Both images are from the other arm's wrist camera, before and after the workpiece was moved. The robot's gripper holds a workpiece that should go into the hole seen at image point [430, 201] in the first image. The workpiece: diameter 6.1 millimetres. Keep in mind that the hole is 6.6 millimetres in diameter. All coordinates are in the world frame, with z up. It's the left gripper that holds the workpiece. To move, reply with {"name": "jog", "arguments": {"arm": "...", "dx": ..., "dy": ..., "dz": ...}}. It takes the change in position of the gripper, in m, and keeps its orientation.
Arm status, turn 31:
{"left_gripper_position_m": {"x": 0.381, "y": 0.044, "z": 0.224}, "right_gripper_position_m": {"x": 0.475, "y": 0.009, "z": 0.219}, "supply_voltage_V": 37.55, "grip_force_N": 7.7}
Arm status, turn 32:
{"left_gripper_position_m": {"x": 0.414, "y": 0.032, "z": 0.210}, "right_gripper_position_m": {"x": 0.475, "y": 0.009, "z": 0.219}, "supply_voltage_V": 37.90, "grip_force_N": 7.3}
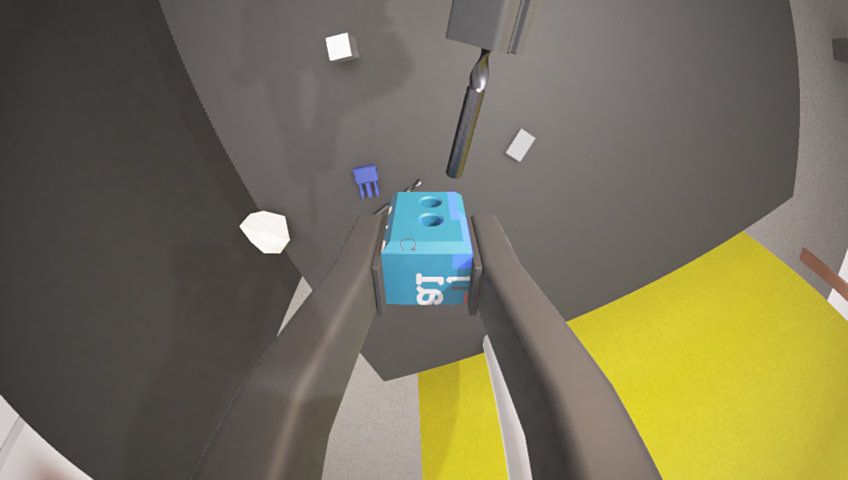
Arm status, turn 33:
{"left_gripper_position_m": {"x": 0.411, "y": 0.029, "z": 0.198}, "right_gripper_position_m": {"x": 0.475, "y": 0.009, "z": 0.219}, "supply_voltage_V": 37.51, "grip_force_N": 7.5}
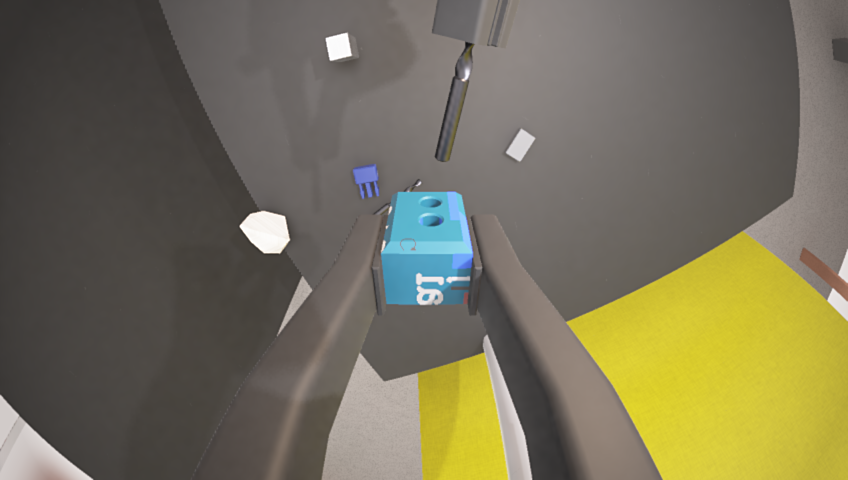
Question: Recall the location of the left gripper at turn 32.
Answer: {"x": 0.414, "y": 0.032, "z": 0.210}
